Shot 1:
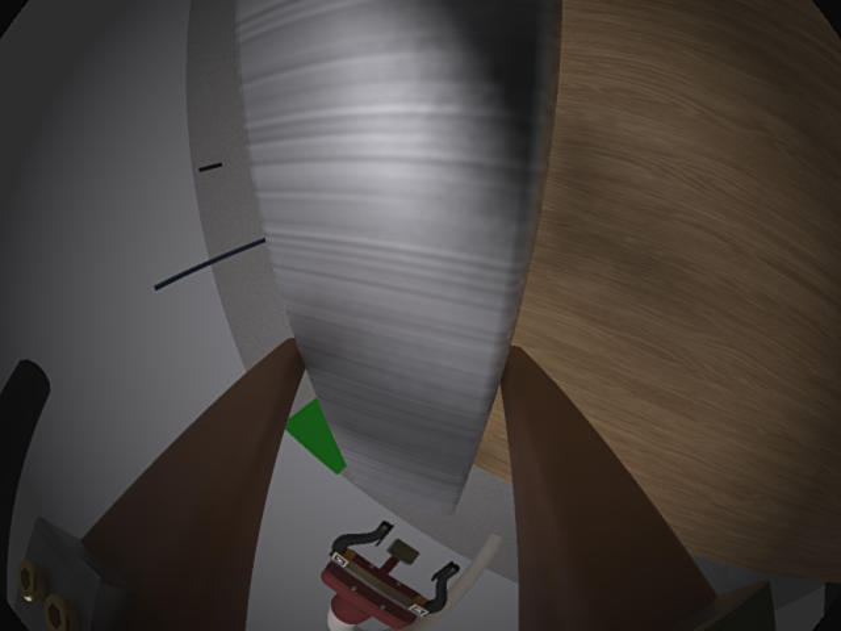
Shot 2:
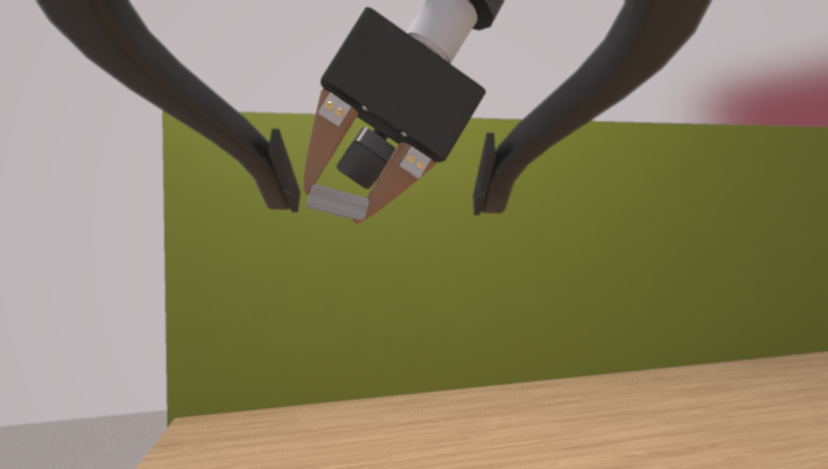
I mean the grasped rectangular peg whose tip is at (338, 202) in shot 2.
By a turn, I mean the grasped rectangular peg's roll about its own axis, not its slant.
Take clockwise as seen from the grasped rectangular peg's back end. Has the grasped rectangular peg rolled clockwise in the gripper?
yes
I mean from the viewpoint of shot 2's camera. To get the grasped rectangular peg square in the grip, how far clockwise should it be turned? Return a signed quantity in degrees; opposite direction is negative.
17
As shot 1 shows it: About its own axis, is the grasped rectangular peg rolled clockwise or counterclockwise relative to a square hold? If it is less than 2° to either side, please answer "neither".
clockwise
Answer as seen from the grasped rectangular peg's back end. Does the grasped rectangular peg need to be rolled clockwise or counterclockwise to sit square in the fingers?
counterclockwise
